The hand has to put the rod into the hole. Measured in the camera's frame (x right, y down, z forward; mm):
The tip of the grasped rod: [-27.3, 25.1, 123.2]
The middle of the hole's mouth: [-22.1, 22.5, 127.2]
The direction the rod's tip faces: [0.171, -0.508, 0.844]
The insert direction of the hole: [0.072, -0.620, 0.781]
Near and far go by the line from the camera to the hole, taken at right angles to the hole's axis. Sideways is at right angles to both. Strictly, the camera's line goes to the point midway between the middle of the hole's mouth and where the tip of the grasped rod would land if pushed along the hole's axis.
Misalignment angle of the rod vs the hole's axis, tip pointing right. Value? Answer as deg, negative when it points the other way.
8
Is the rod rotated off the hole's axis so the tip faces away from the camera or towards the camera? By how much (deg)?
5° away
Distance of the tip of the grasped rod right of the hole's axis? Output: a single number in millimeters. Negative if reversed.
-4.8
